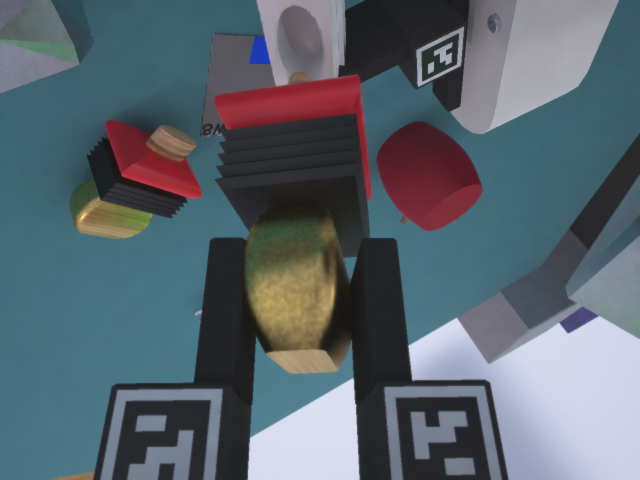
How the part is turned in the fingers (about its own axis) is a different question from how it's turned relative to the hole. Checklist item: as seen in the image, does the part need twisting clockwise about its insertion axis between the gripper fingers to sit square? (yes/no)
Yes
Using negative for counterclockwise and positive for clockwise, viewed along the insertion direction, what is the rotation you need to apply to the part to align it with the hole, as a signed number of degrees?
+5°
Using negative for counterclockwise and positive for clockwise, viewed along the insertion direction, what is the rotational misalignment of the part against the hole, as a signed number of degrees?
-5°
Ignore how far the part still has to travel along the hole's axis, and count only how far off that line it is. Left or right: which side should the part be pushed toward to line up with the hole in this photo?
left
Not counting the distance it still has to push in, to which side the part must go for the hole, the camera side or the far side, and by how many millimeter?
To the camera side, 8 mm.
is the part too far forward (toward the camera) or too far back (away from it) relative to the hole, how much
too far back, 8 mm
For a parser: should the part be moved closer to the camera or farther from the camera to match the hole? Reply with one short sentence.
It should be moved closer to the camera.
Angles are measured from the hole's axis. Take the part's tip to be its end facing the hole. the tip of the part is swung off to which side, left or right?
left
